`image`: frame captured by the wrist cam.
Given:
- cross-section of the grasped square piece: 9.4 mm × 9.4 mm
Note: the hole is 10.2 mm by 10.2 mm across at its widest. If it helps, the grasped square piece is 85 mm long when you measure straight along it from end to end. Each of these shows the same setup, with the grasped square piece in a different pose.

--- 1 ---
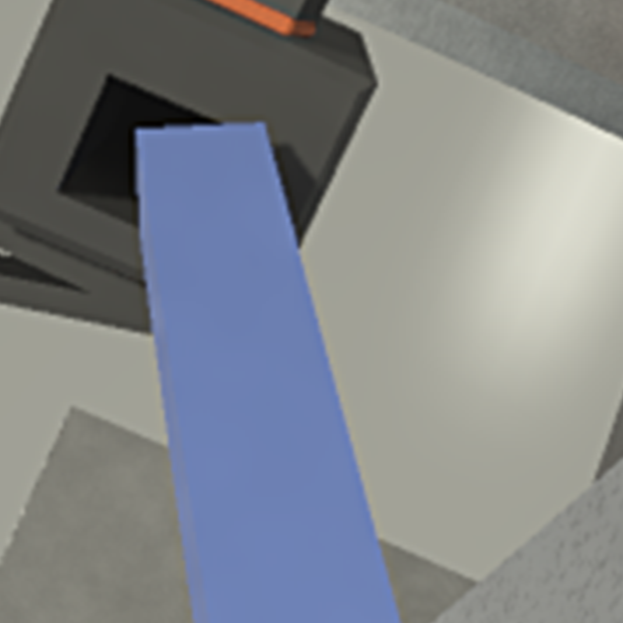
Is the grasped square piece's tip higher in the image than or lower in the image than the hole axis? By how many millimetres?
1.4 mm lower
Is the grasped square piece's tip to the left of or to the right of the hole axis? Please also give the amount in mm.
4.7 mm right
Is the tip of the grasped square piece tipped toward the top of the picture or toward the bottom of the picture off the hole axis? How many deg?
19° up
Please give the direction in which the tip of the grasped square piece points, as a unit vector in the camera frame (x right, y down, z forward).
[-0.16, -0.67, 0.72]
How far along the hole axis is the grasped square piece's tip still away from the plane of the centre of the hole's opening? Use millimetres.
Hard to tell from nearly end-on: roughly 0 to 9 mm. A side view would settle it.

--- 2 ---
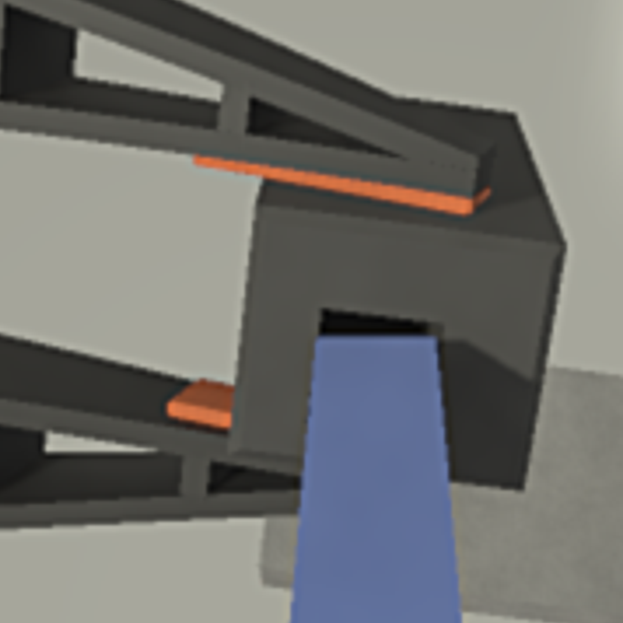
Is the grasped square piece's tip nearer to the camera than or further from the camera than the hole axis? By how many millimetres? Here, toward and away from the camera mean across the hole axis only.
0.0 mm
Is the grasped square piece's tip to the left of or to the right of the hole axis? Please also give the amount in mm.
0.0 mm
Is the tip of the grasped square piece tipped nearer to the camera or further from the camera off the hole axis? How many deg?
1° nearer
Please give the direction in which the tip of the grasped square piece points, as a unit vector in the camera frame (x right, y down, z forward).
[0.01, -0.47, 0.88]
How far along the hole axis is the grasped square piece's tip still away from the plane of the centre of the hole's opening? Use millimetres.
4.8 mm

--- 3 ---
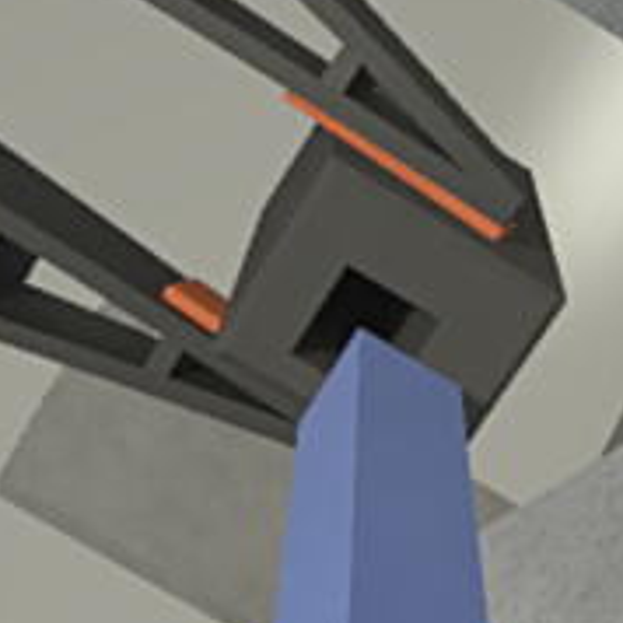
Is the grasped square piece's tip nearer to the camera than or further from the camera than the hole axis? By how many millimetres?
1.4 mm nearer
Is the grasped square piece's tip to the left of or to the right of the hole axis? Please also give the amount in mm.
1.7 mm right
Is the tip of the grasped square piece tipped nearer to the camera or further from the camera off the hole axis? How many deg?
0°
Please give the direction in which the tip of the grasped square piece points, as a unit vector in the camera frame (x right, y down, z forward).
[0.01, -0.46, 0.89]
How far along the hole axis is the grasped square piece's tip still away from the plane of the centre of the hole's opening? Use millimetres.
23.2 mm

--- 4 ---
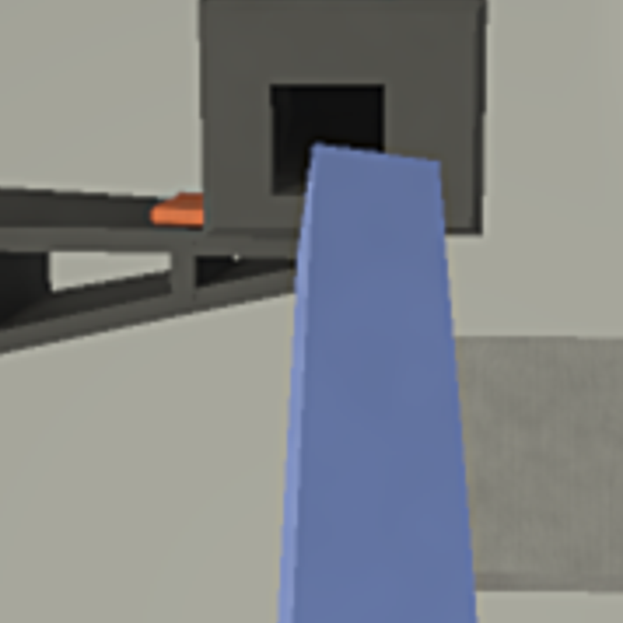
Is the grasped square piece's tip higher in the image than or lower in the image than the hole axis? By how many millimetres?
0.3 mm lower
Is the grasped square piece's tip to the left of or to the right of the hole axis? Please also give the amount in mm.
3.7 mm right
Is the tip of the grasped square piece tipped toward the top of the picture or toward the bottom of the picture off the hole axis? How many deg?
13° up
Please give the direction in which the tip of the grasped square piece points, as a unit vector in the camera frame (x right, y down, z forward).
[0.00, -0.65, 0.76]
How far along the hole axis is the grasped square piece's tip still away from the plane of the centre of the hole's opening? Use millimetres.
Hard to tell from nearly end-on: roughly 14 to 32 mm. A side view would settle it.

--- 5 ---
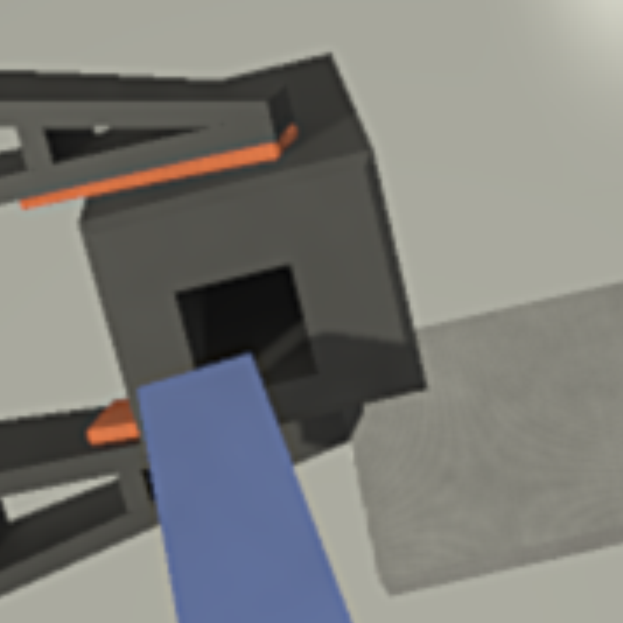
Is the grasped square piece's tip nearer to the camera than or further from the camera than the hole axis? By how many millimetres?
4.2 mm further
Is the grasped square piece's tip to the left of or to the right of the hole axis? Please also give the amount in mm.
3.2 mm left
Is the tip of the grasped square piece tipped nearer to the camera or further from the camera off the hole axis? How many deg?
1° further
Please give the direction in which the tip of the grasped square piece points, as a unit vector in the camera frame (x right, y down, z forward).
[-0.16, -0.44, 0.88]
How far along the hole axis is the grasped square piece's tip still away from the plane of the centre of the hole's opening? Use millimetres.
11.2 mm

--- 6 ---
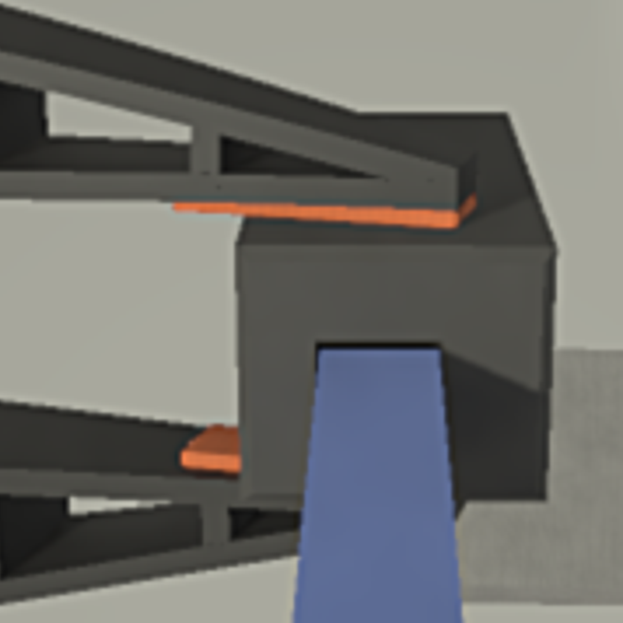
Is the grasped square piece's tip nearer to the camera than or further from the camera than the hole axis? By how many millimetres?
0.0 mm
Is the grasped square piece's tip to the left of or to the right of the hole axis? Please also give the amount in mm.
0.0 mm
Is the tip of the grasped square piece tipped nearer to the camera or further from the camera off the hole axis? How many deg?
0°
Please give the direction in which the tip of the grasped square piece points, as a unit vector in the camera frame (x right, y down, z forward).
[0.01, -0.46, 0.89]
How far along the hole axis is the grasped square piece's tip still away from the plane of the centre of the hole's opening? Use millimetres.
0.8 mm

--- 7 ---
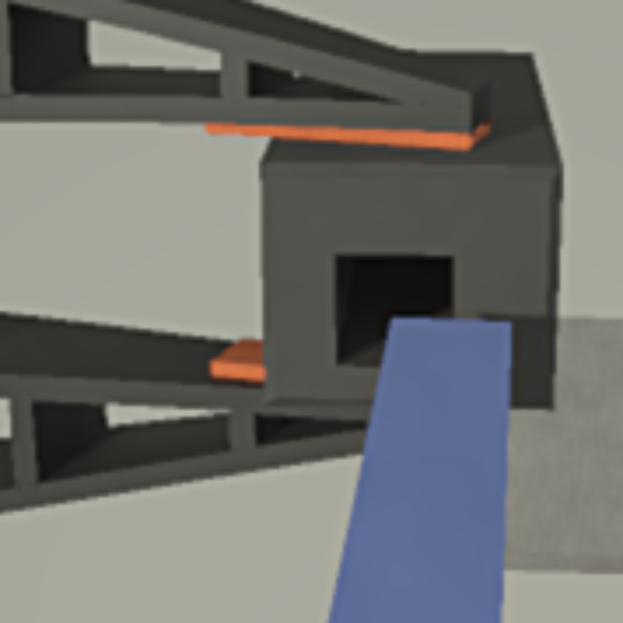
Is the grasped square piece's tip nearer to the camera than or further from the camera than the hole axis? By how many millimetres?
1.3 mm further
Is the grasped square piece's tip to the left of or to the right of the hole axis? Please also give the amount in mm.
4.8 mm right
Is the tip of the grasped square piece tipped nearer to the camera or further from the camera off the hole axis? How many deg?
1° nearer
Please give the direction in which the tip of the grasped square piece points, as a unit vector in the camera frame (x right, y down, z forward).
[0.08, -0.49, 0.87]
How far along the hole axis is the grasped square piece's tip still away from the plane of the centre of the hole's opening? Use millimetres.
12.2 mm

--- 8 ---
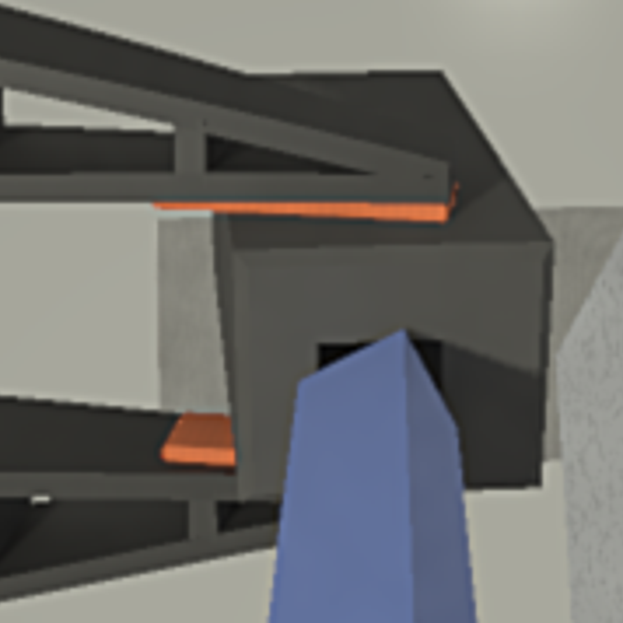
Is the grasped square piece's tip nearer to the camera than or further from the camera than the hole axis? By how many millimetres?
0.1 mm nearer
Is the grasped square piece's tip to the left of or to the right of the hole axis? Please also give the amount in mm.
0.2 mm left
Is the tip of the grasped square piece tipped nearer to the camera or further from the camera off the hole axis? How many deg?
6° further
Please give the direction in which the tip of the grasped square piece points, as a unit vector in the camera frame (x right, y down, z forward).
[0.01, -0.46, 0.89]
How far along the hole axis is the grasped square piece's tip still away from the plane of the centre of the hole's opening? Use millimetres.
1.1 mm
